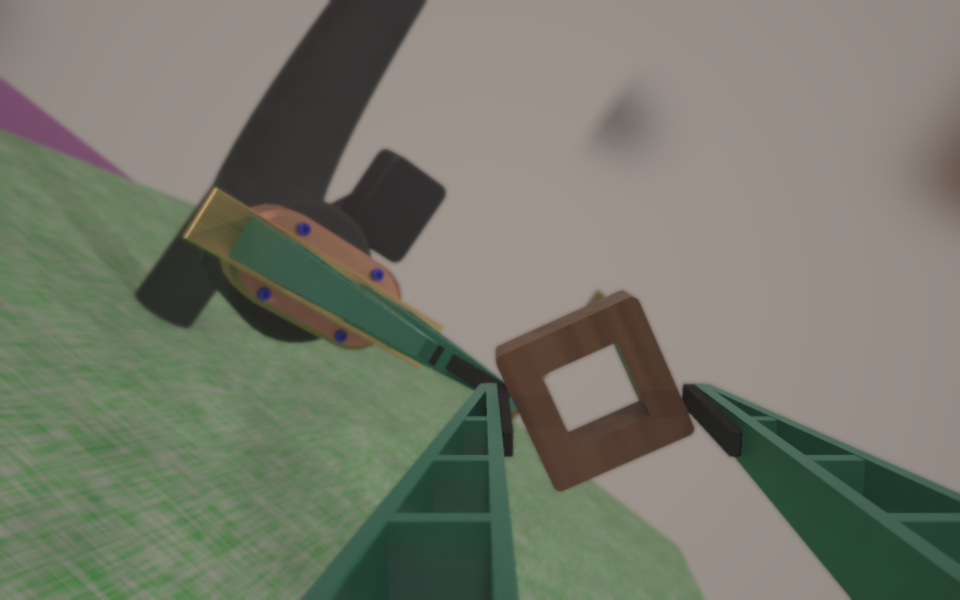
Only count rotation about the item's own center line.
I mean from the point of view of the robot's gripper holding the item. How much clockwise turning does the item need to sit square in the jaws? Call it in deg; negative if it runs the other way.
25
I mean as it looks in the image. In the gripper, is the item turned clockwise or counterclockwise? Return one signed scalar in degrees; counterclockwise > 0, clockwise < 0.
25
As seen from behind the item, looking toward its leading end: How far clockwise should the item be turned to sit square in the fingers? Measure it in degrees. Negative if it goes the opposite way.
25
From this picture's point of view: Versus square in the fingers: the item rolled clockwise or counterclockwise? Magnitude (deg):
counterclockwise, 25°
